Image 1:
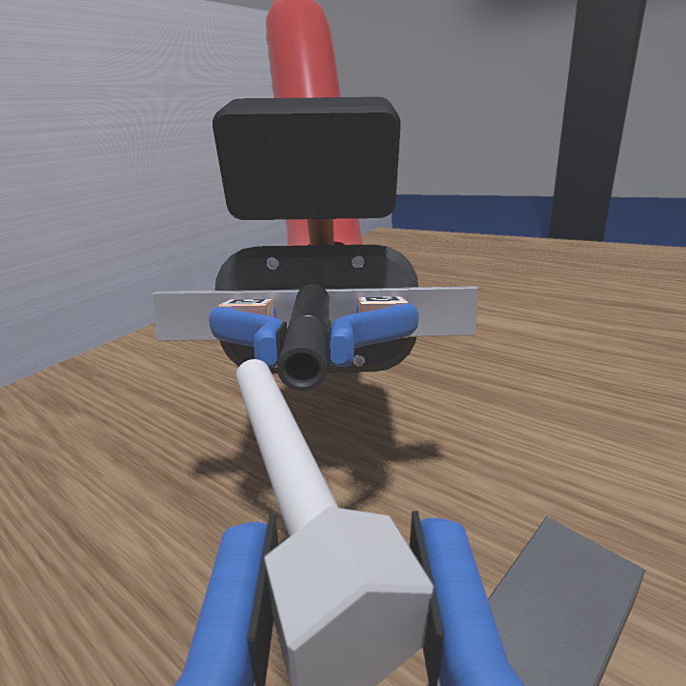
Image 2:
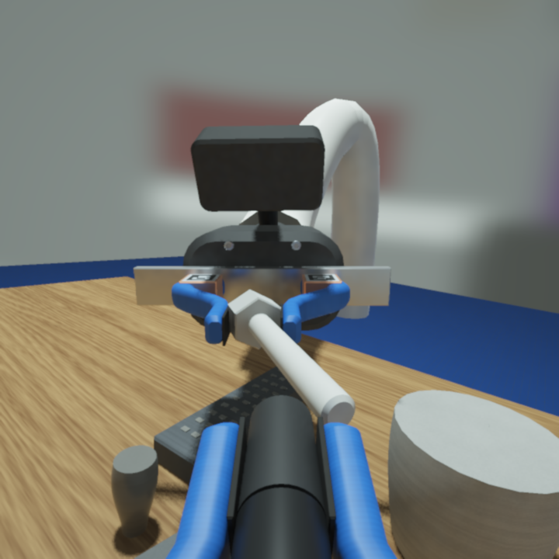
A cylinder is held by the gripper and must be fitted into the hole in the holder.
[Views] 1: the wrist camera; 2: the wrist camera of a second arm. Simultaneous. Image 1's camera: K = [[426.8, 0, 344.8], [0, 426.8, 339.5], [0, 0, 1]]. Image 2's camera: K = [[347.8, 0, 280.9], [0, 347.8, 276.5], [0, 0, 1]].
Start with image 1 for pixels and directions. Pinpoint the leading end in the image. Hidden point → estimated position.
(252, 372)

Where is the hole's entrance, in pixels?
(302, 370)

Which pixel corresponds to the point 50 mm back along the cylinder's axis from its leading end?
(319, 533)

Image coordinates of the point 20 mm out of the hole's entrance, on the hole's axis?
(294, 417)

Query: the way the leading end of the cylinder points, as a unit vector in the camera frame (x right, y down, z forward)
[-0.37, -0.38, 0.85]

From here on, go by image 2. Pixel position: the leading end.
(340, 415)

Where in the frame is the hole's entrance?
(281, 423)

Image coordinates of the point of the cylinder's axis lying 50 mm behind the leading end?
(262, 328)

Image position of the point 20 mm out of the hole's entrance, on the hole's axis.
(281, 372)

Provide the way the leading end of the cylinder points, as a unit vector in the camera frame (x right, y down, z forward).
[0.35, 0.21, -0.91]

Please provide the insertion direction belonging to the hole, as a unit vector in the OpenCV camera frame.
[0.00, 0.22, -0.98]

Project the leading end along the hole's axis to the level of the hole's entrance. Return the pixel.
(342, 421)

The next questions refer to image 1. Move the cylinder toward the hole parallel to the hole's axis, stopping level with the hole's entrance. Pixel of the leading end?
(253, 369)

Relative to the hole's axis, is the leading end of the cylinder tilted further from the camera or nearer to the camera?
Further
